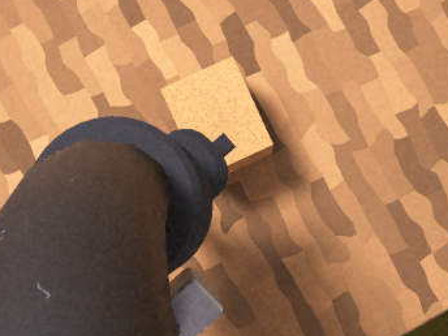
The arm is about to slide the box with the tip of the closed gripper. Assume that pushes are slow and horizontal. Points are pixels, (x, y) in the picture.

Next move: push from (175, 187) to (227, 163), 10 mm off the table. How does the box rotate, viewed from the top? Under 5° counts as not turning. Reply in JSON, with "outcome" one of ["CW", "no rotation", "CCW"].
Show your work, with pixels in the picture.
In the picture, it goes mostly right.
The center of mass is at (220, 123). Projected to the push's height, it's at (222, 128).
The push's line passes below the center of mass.
Pushing right, below the center of mass, turns it counterclockwise.
Answer: {"outcome": "CCW"}
